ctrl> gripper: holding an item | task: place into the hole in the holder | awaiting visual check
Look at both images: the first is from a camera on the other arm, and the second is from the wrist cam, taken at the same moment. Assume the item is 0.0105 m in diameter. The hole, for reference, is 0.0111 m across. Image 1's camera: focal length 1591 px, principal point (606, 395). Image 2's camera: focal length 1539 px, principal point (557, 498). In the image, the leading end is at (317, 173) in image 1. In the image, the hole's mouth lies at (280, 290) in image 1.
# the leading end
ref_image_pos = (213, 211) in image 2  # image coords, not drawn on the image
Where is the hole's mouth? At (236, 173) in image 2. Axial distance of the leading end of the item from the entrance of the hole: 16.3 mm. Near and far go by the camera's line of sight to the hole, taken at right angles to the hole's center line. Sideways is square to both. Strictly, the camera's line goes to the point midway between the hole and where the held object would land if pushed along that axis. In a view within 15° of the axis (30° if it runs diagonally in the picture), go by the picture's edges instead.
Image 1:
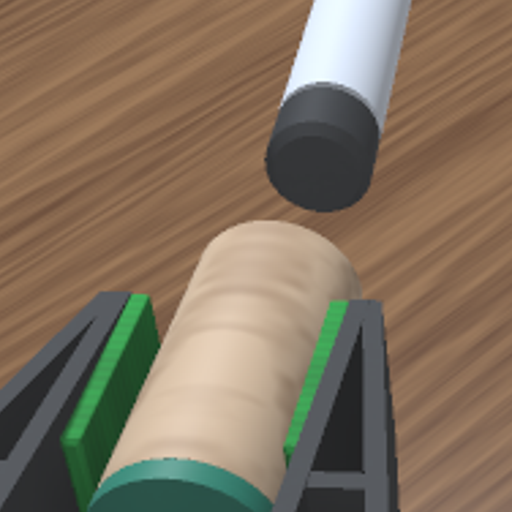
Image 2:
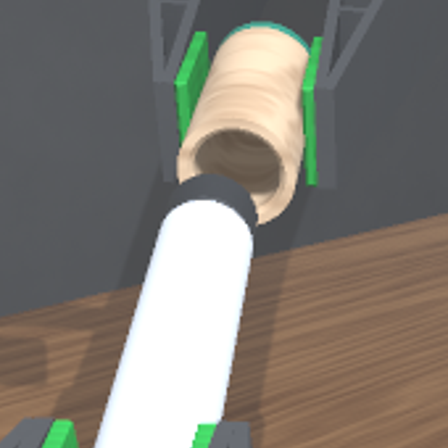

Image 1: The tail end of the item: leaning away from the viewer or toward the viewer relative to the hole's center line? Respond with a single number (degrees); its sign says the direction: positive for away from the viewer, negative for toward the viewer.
-1
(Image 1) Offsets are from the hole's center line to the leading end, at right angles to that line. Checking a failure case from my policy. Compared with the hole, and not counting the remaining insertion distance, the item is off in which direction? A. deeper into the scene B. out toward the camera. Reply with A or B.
B
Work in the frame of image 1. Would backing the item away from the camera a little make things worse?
No
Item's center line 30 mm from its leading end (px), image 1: (356, 26)
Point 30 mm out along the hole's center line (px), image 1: (340, 128)
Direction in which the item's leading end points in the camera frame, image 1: [-0.01, 0.65, -0.76]
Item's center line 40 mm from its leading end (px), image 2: (172, 382)
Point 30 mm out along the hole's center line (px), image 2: (202, 288)
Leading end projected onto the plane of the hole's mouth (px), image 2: (231, 154)
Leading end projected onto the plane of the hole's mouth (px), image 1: (282, 266)
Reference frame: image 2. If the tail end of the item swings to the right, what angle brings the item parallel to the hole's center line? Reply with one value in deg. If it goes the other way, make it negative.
-2
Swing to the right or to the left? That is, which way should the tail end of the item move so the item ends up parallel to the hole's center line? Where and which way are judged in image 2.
Left
